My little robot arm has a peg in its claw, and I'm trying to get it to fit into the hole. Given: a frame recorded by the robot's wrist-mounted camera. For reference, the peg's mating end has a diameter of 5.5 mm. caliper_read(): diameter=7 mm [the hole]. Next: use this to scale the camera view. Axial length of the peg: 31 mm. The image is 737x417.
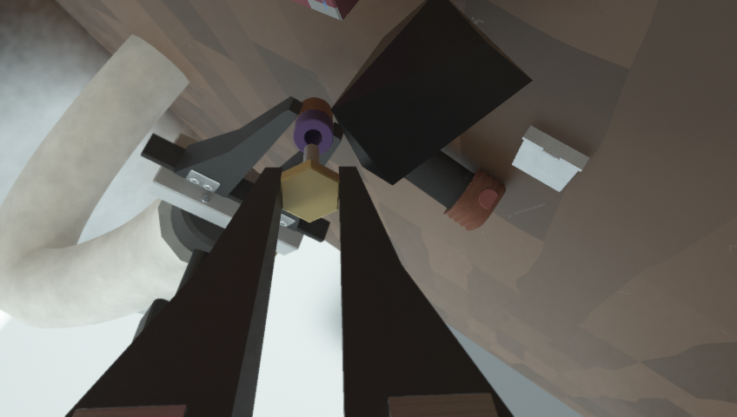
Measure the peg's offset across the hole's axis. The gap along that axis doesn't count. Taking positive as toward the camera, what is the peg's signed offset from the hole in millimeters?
+3.1 mm

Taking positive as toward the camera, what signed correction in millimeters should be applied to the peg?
-3.1 mm
